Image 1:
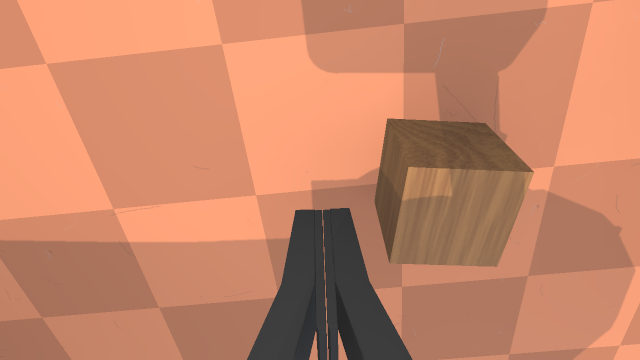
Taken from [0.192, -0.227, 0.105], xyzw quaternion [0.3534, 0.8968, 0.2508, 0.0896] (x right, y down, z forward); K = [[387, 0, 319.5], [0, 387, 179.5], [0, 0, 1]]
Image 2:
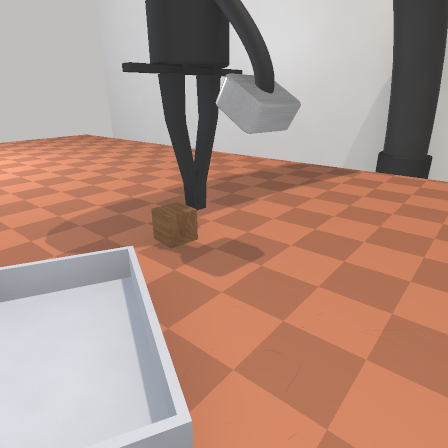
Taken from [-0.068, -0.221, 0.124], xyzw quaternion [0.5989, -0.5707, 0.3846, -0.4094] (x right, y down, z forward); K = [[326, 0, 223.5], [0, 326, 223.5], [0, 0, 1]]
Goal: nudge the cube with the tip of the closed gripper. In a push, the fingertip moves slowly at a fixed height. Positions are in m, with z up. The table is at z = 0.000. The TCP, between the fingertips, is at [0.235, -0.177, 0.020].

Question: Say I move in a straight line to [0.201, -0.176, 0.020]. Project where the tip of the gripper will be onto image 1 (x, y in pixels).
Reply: [425, 155]

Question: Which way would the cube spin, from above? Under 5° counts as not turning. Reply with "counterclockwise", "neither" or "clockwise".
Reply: clockwise

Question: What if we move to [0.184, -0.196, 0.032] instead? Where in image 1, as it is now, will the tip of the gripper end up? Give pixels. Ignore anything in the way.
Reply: [454, 59]

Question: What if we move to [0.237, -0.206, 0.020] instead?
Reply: [239, 164]

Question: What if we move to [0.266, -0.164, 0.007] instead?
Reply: [282, 275]

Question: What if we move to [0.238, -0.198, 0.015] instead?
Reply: [263, 177]

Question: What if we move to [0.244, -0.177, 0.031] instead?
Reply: [298, 271]

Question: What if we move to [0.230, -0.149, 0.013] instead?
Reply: [394, 258]
